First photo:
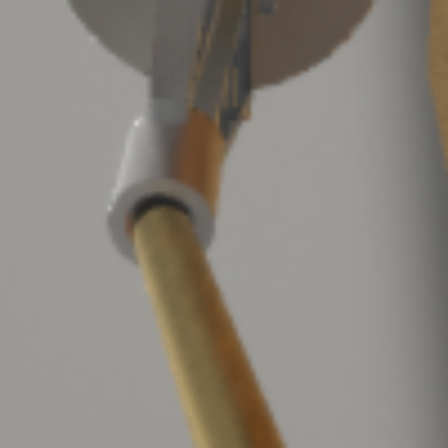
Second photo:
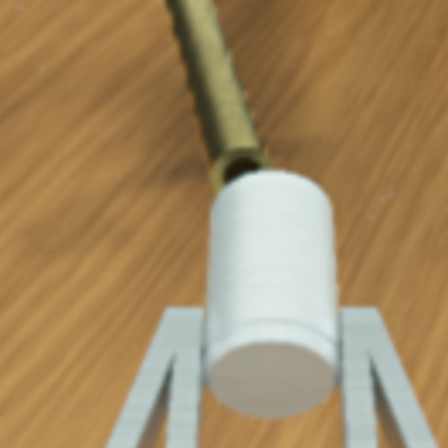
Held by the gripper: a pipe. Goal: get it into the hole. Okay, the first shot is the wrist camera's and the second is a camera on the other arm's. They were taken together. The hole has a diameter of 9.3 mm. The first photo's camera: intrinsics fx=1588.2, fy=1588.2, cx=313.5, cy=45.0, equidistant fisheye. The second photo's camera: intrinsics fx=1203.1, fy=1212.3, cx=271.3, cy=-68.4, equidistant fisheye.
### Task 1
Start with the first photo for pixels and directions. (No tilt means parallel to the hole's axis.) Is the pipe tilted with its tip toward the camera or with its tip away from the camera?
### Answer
It's tilted 12° with its tip away from the camera.

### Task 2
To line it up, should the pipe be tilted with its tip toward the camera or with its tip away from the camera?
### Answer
Tilt it 12° with its tip toward the camera.

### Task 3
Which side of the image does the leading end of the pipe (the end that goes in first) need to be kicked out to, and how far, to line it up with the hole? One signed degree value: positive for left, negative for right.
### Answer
-10°

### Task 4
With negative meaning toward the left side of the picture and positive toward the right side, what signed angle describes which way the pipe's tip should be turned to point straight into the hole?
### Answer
+10°

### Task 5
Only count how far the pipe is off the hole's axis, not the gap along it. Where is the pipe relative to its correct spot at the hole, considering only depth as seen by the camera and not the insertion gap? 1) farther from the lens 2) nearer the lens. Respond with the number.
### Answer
2

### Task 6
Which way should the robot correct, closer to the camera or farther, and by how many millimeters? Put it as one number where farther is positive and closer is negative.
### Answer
+4 mm
